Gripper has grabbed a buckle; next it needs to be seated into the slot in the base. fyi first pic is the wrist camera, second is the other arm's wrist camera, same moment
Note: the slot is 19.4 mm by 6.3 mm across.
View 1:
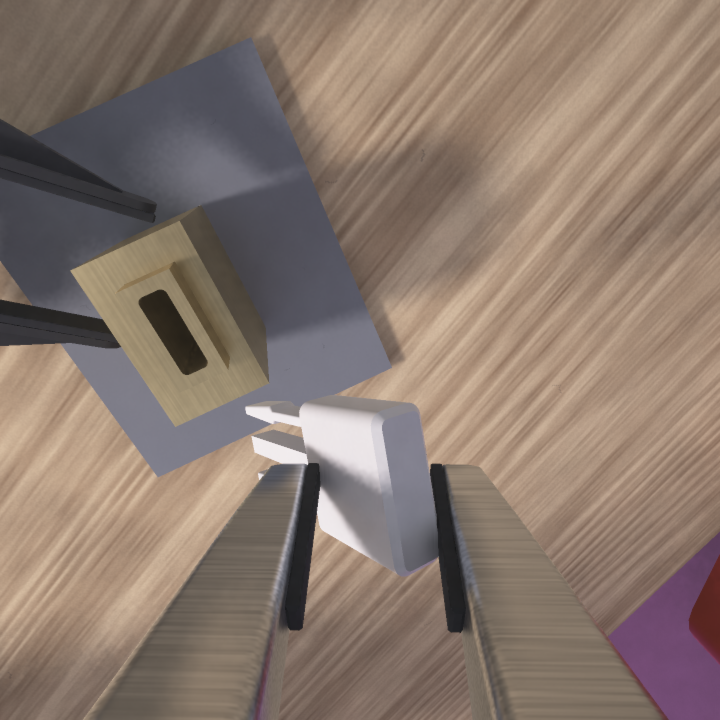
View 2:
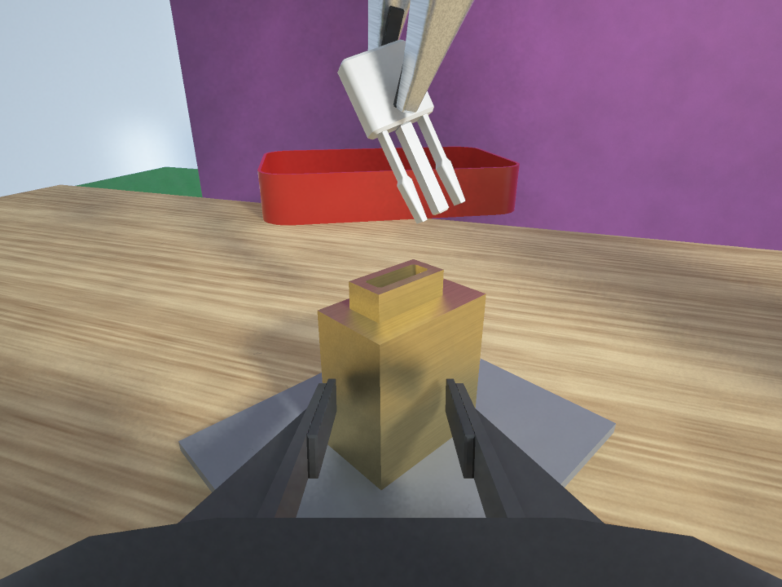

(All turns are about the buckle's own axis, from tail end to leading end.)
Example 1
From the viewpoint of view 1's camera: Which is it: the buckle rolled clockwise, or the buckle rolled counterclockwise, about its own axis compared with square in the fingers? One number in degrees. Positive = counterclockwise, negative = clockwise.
11.3

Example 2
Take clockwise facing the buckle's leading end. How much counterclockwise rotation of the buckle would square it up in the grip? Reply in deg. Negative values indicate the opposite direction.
11.3

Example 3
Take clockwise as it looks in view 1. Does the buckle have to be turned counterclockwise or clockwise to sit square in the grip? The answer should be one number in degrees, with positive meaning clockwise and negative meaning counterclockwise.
11.3
